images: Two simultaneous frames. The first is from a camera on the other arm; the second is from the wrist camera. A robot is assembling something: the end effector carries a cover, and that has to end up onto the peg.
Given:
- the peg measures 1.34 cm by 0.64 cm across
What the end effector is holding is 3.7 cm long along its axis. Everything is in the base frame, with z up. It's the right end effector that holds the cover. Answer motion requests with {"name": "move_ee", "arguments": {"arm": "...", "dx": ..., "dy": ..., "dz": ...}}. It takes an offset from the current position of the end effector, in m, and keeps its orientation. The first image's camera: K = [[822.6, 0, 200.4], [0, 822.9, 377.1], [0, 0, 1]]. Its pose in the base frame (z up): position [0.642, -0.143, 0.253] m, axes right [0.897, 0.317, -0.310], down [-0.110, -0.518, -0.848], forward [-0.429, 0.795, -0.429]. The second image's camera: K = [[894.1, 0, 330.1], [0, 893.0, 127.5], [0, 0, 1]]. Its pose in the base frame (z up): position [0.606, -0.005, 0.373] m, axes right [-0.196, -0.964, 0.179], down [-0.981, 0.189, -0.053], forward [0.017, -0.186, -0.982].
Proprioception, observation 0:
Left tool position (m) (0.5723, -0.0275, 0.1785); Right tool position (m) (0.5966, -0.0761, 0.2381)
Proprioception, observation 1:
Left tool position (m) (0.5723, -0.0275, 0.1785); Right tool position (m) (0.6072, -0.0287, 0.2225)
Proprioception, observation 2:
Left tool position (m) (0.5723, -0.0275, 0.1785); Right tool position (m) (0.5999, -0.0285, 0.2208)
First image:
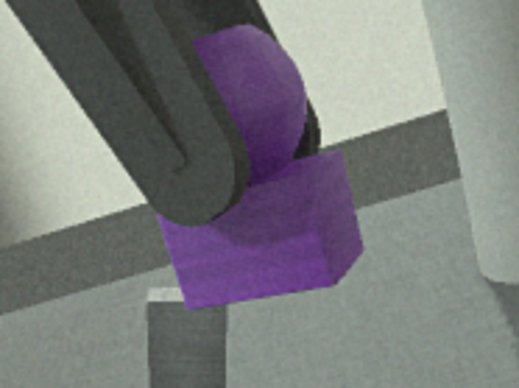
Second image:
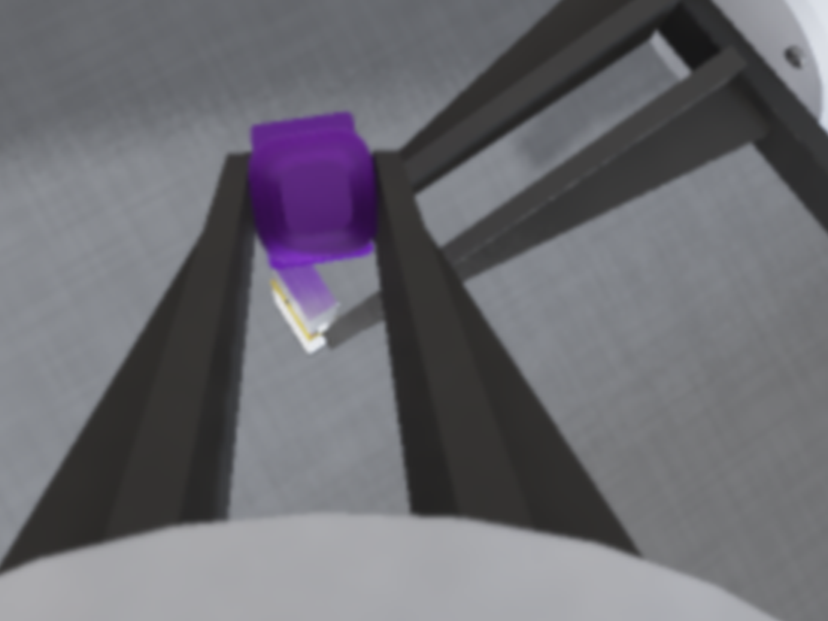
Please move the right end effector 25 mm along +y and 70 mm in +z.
{"name": "move_ee", "arguments": {"arm": "right", "dx": 0.0000, "dy": 0.0250, "dz": 0.0700}}
